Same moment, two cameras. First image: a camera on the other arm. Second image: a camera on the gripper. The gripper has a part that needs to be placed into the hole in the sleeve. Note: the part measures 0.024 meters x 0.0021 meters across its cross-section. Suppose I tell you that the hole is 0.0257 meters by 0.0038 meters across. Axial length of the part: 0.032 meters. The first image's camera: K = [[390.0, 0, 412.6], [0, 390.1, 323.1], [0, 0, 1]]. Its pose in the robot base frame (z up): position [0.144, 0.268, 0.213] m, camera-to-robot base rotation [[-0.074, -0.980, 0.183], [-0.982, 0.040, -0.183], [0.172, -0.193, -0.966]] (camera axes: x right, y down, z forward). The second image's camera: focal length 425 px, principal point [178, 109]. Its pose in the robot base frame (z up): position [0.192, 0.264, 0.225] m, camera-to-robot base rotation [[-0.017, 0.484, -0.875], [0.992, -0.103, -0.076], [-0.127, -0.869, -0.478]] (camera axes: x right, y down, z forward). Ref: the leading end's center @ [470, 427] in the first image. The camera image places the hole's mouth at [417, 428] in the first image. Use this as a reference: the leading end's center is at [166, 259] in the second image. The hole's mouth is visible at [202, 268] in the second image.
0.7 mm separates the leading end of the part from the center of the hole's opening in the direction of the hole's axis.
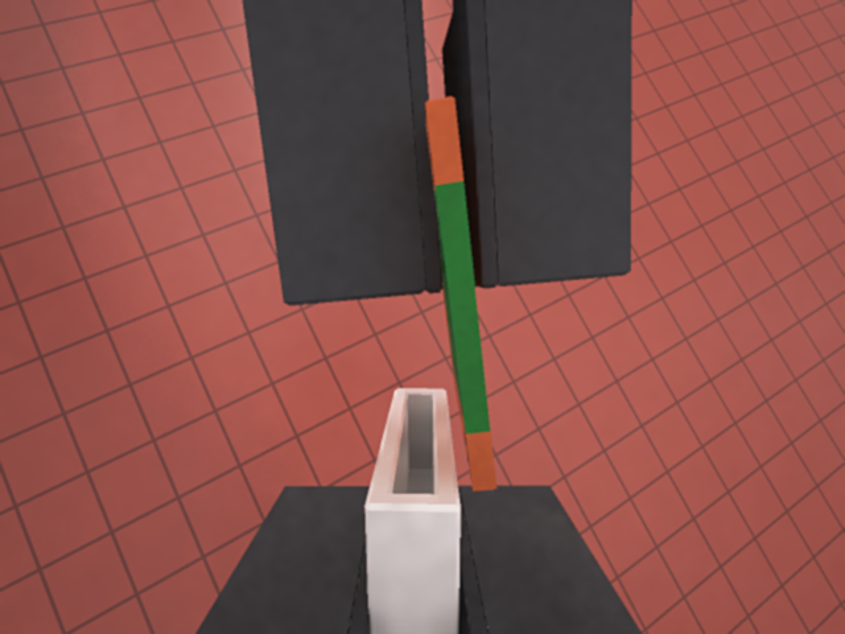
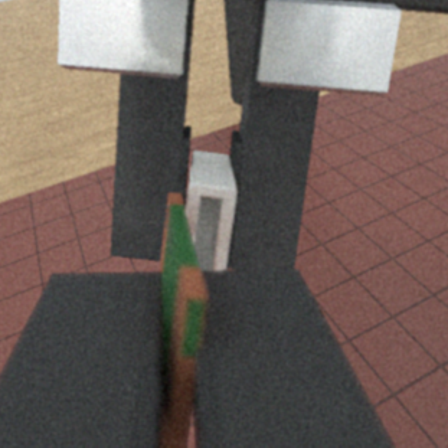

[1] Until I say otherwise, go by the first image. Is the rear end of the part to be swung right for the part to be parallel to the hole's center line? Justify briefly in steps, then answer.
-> Leading end at [470, 427]
30 mm back along its center line: [438, 160]
If it were straight, that would be at [475, 159]
The difference has a component of 37.2 px left
At about 9.69 px/mm, that's 37.2 / 9.69 = 3.8 mm
Its rear end leans asin(3.8 / 30) = 7° that way, so its leading end points right
Final answer: Yes

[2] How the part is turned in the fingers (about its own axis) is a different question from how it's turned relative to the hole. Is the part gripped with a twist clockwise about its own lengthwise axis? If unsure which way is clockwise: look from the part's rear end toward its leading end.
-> Yes

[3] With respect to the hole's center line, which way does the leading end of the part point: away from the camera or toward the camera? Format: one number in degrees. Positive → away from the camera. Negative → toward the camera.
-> +3

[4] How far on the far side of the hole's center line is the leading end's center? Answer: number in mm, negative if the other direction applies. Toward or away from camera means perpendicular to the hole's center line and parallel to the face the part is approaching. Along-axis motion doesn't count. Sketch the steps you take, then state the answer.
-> The first image: leading end at [470, 427], hole at [417, 428]
The second image: leading end at [166, 259], hole at [202, 268]
Let g be the gap along the axis, d the offset away from the first image's camera, and s the offset to the right in the first image
s ≈ 6.4 mm
In the first image it looks 0.1 mm out along the axis: 0.91 g + 0.42 d - 0.03 s = 0.1
In the second image it looks -1.2 mm out along the axis: 0.48 g + 0.87 d - 0.13 s = -1.2
Solving: g = 0.7 mm, d = -0.8 mm
Final answer: -0.8
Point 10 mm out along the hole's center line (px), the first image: [417, 348]
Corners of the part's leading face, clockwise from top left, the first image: [455, 390], [469, 388], [497, 490], [473, 493]
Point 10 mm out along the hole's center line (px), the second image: [201, 302]
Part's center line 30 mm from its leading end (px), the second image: [180, 394]
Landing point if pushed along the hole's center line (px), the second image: [167, 257]
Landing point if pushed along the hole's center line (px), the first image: [470, 433]
